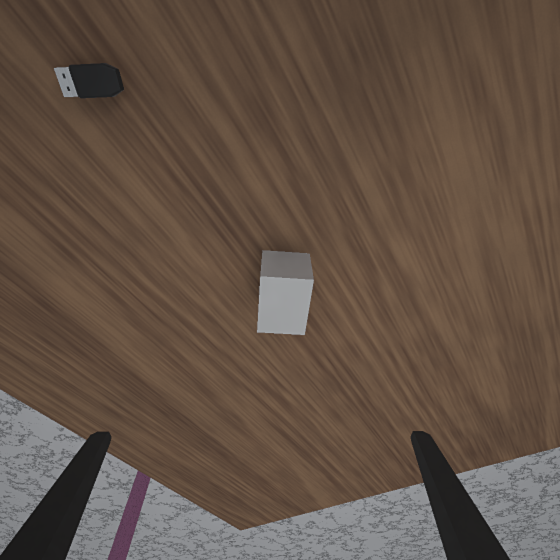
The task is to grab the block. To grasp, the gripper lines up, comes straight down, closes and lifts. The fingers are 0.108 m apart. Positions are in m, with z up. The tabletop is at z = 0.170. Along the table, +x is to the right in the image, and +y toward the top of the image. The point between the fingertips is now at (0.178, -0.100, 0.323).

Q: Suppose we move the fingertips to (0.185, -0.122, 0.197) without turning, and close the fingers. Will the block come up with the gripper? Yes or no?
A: Yes
